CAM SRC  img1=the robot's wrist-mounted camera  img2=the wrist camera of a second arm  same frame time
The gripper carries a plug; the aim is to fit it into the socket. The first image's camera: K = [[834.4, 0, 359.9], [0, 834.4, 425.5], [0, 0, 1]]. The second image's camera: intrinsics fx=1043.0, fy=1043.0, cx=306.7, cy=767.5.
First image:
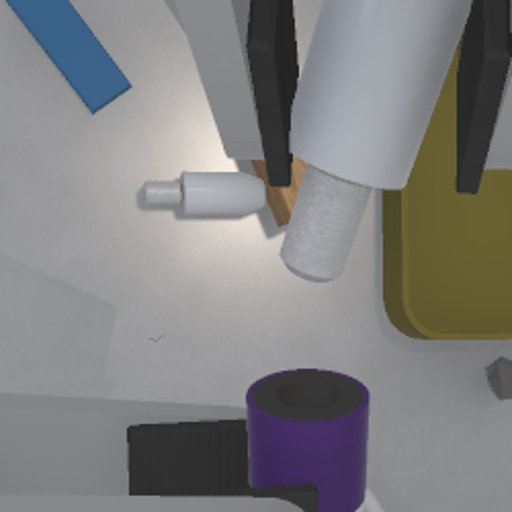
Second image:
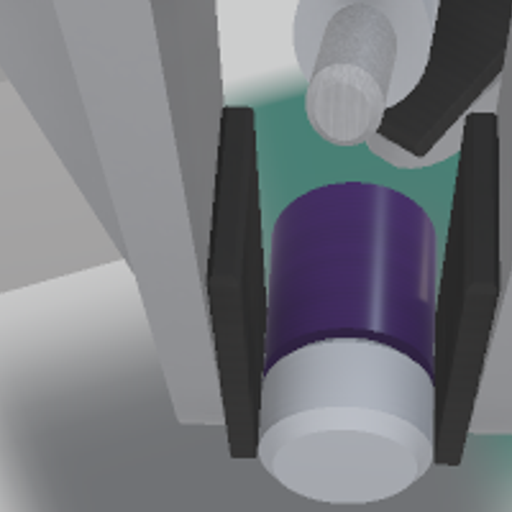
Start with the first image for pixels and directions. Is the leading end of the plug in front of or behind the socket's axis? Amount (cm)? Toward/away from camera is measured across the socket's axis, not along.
0.17 cm behind
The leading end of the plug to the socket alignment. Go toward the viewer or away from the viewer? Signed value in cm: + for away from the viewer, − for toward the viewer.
-0.17
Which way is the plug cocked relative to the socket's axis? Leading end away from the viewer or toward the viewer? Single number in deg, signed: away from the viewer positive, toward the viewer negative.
+3
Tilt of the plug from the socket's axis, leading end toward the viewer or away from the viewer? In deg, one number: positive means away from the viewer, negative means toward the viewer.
+3
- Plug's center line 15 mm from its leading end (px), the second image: [362, 35]
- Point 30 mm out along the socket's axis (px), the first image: [308, 157]
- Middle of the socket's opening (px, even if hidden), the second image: [353, 245]
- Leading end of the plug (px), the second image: [342, 112]
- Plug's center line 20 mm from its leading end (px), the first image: [361, 110]
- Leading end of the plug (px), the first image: [308, 272]
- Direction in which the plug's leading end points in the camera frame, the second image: [-0.16, 0.86, -0.48]
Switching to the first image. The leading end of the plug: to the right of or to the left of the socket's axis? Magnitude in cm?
0.00 cm
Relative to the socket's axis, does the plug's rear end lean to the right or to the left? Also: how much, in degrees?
17° right
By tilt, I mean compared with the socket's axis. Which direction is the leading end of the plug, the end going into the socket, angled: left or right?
left
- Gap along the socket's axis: 1.60 cm
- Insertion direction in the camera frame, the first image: [-0.03, 0.88, 0.48]
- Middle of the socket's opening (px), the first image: [308, 394]
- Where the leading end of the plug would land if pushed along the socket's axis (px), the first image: [308, 388]
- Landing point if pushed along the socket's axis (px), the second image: [336, 248]
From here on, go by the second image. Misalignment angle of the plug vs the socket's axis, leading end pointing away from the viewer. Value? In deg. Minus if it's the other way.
-16
